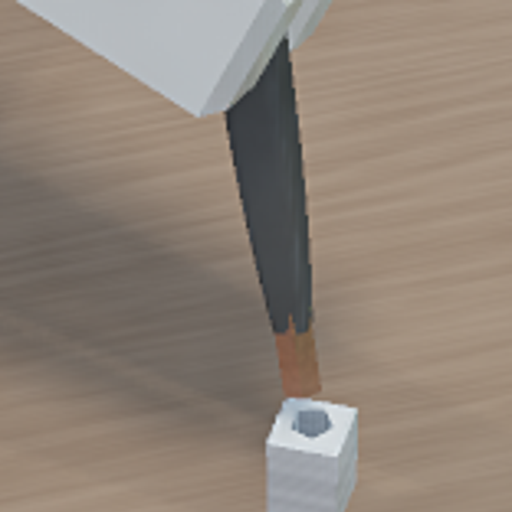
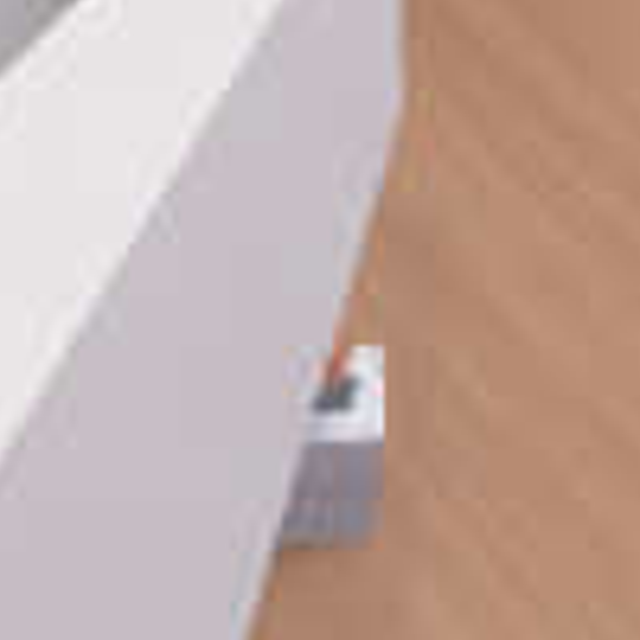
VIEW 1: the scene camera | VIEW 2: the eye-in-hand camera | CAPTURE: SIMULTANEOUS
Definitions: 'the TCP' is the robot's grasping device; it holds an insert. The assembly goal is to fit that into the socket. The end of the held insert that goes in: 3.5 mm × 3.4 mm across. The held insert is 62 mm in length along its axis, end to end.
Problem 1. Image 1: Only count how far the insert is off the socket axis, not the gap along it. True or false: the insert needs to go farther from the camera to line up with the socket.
False
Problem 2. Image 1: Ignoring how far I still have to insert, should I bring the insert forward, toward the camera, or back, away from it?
I should bring it forward.
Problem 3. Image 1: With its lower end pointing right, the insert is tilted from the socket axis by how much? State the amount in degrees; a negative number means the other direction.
8
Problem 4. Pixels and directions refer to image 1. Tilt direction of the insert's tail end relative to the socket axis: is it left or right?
left
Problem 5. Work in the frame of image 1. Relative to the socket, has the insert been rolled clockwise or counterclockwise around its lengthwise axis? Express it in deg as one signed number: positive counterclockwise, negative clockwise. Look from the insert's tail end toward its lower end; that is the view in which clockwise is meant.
1
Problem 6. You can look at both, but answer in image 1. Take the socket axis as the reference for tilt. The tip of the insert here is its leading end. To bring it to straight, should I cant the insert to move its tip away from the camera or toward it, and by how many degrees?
Tip away from the camera, 16°
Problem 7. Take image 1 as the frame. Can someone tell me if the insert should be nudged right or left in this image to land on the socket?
It should be nudged right.
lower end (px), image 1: (302, 391)
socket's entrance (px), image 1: (312, 423)
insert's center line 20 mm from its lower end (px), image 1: (273, 195)
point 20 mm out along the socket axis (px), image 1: (311, 261)
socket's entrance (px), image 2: (327, 389)
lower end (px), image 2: (325, 365)
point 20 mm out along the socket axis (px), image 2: (351, 161)
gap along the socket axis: 3.5 mm
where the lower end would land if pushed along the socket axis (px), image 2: (321, 403)
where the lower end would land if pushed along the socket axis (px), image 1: (302, 418)
